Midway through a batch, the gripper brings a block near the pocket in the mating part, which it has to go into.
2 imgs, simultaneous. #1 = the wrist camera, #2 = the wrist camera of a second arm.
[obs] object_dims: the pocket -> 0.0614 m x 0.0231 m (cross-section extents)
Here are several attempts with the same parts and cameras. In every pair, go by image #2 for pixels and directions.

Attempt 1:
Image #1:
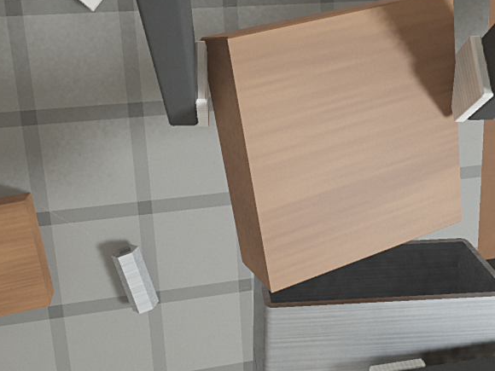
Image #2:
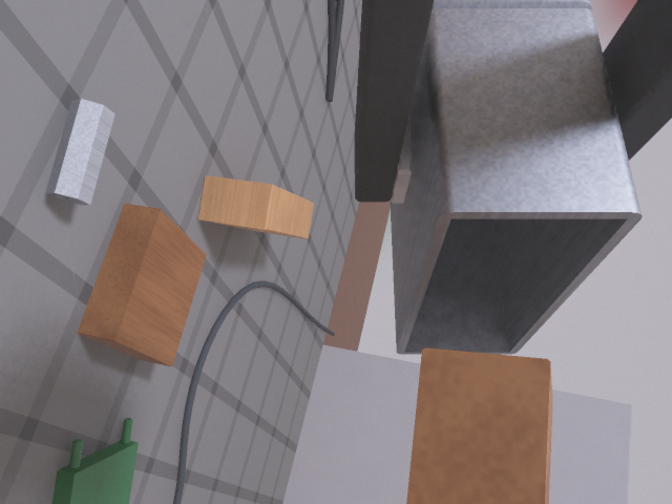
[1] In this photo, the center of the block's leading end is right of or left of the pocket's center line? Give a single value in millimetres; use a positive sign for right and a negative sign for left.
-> +0.7
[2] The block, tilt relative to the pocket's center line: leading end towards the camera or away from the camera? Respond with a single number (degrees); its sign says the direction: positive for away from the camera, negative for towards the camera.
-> -6.6
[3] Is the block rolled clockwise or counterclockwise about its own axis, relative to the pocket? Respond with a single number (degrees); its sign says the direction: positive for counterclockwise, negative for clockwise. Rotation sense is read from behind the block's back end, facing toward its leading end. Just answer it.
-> +18.1
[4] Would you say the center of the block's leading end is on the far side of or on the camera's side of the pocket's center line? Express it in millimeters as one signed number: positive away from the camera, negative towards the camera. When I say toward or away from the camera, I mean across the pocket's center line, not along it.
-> +8.8
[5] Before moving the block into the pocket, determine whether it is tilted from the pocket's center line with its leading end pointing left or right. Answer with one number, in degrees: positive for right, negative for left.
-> +10.0
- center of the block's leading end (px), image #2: (500, 378)

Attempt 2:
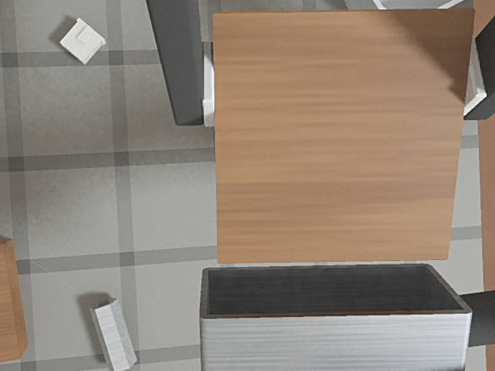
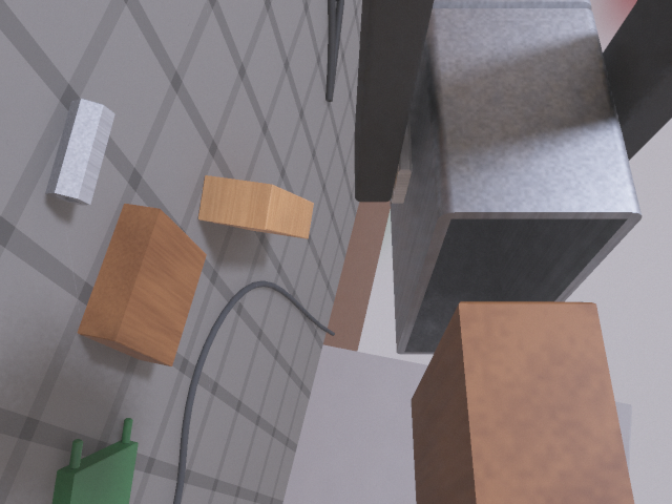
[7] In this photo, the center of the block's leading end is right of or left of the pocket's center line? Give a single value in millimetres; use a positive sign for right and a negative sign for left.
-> -2.2
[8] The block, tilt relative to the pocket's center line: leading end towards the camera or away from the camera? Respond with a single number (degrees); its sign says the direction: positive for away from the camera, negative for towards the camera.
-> +0.3
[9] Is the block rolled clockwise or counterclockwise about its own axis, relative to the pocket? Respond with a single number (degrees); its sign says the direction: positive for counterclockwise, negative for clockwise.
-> 0.0
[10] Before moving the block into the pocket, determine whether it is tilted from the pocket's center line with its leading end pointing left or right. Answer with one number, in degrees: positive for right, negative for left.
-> 0.0
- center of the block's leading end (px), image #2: (481, 361)

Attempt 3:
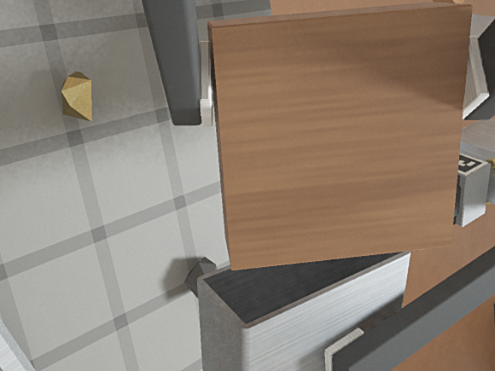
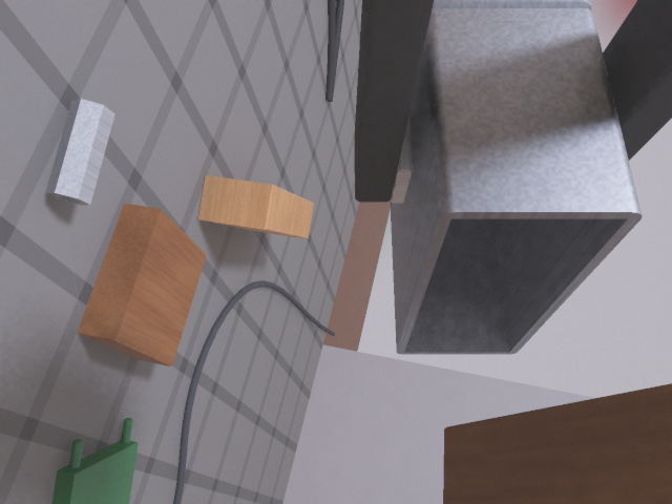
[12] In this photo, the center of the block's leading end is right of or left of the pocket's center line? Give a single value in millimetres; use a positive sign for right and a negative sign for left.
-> +13.0
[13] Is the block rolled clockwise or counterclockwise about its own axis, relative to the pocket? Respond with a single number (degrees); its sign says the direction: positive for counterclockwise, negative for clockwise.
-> -26.5
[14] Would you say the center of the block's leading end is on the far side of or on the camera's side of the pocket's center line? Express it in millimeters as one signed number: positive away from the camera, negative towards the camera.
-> +10.1
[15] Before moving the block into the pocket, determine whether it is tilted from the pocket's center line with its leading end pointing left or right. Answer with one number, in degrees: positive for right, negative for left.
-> +4.9
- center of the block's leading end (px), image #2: (583, 416)

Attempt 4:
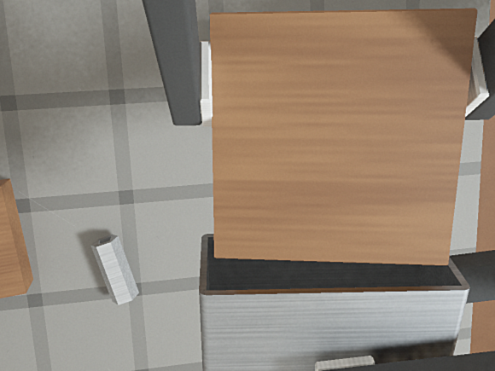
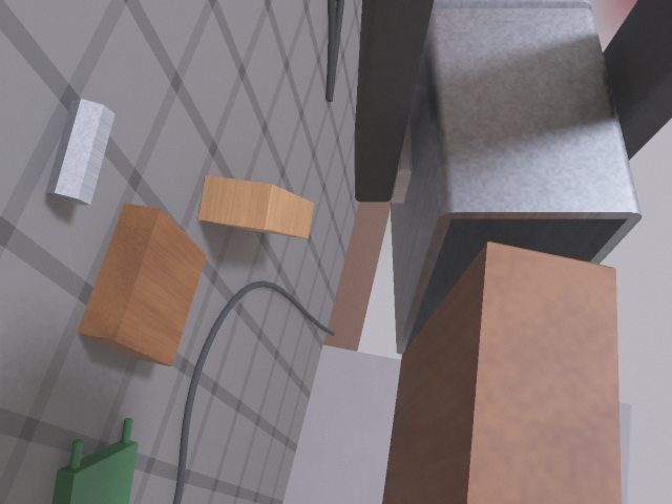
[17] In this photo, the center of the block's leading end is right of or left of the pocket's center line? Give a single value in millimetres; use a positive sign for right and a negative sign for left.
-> -0.9
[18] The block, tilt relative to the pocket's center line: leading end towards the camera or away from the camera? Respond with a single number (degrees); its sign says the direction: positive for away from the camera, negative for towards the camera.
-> +2.8
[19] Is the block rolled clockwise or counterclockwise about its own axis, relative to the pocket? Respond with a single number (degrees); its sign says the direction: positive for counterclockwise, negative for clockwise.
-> -6.2
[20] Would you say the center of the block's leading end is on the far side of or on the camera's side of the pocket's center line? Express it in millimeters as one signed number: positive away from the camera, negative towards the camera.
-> -0.3
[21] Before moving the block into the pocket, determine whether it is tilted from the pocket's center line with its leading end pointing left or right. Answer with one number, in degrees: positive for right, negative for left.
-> +9.5
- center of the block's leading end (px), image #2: (484, 319)

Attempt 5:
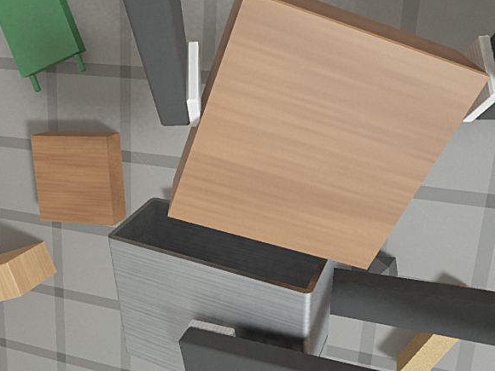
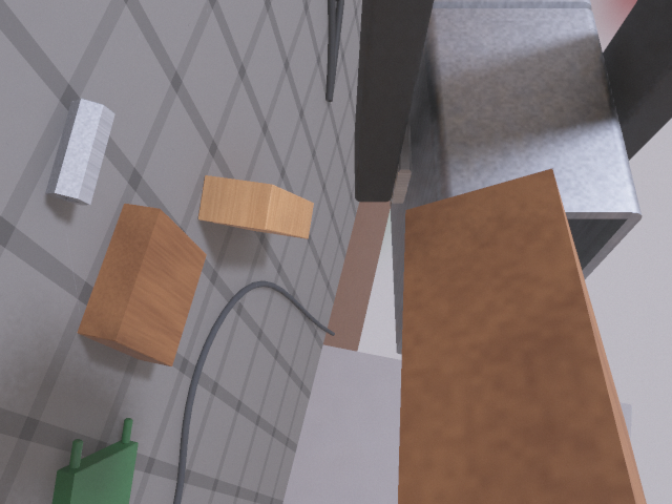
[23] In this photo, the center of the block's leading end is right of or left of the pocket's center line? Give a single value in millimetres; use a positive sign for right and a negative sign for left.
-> +6.2
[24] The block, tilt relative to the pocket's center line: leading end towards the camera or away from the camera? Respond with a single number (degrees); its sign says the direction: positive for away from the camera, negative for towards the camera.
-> +20.7
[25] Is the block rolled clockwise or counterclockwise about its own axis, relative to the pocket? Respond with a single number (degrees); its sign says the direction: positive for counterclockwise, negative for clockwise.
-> +26.4
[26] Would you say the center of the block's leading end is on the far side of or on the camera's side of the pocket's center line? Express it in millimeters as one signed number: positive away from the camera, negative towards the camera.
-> -14.9
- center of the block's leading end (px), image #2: (531, 329)

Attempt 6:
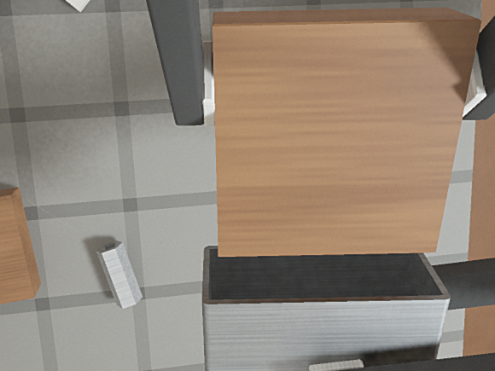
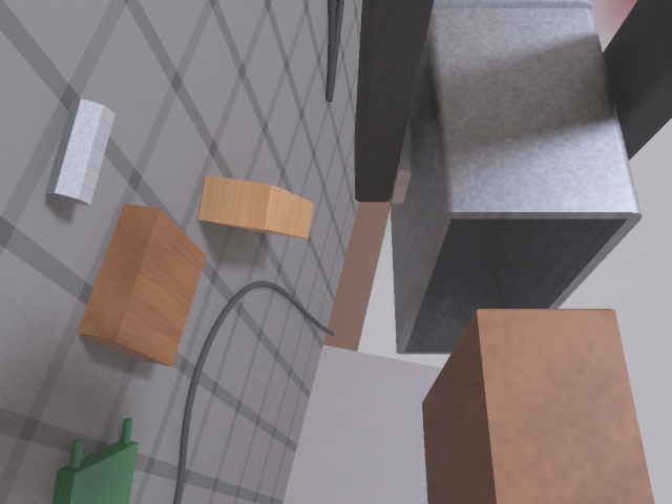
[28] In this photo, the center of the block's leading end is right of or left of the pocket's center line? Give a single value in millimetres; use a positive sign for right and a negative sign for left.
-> 0.0
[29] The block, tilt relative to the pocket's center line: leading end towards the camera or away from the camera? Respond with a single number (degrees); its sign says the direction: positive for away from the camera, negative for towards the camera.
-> 0.0
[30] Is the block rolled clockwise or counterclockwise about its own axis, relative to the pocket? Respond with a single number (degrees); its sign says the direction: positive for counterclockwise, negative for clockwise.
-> 0.0
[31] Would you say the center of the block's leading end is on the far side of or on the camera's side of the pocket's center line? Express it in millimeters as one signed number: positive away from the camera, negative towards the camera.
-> 0.0
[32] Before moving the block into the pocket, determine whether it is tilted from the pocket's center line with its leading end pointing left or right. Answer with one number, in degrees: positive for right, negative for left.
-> 0.0
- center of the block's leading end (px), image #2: (494, 365)
